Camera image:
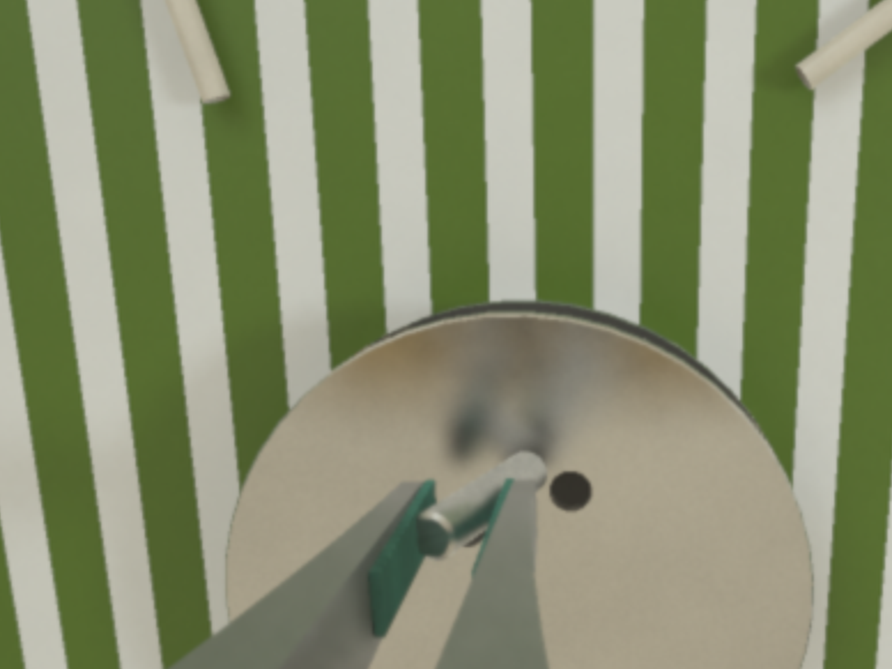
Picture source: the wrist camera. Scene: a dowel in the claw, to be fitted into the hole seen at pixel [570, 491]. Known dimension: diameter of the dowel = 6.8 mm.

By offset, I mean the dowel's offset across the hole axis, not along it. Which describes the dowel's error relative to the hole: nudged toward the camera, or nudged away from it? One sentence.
It's nudged toward the camera.
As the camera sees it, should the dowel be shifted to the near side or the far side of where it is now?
the far side
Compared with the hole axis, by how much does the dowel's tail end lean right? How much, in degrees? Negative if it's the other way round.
-20
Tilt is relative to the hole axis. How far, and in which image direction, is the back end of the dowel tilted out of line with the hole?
20° to the left
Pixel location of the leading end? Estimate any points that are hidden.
x=529, y=470
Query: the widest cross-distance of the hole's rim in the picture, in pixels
43 px
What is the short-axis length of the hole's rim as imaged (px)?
41 px
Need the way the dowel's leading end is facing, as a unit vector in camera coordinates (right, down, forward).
[0.34, -0.24, 0.91]
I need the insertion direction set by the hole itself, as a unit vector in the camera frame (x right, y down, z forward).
[-0.01, -0.25, 0.97]
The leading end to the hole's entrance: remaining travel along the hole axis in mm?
2.3 mm
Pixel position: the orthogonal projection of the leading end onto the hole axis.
x=569, y=496
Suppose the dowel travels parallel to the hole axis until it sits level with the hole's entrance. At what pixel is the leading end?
x=530, y=466
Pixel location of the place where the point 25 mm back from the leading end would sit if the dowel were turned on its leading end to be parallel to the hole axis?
x=511, y=529
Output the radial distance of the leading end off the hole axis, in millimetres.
7.7 mm
